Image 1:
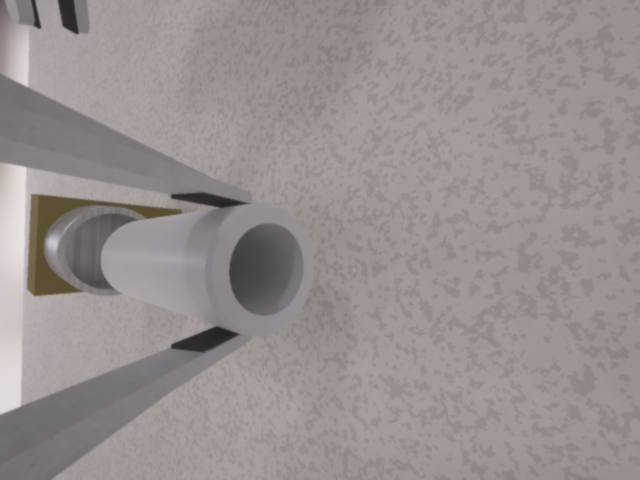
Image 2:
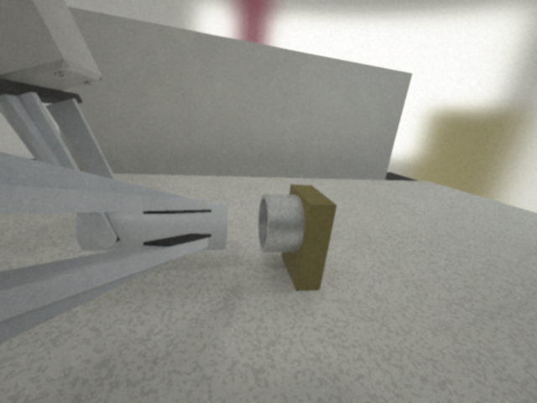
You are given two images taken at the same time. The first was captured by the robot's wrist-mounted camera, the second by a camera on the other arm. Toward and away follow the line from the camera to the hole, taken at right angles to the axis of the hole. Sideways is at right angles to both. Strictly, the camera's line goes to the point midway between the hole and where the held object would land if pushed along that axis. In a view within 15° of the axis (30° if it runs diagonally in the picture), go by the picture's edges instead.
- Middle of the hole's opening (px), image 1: (115, 251)
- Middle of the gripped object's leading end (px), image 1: (148, 258)
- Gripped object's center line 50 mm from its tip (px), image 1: (201, 263)
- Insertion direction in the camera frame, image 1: [-0.79, -0.10, 0.61]
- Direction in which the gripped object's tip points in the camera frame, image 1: [-0.75, 0.00, 0.66]
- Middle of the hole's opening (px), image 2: (262, 222)
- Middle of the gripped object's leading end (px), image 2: (224, 226)
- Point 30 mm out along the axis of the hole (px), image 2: (223, 222)
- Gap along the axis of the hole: 29.3 mm
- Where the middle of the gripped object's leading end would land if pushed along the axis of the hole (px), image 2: (262, 227)
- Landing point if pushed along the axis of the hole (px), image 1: (123, 251)
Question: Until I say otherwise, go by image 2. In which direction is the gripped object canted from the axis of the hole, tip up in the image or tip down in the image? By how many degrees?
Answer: Down, 1°
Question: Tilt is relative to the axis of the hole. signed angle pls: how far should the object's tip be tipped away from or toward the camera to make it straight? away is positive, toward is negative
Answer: -7°
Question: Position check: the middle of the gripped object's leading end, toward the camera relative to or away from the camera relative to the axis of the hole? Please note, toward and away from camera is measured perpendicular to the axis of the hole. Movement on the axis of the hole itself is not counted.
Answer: Away
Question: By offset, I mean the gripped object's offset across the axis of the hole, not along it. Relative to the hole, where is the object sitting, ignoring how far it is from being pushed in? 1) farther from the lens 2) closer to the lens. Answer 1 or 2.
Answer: 1
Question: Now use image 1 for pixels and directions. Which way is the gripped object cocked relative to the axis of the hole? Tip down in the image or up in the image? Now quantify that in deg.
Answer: Down, 4°
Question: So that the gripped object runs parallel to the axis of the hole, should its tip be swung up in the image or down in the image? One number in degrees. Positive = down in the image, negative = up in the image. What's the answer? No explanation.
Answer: -4
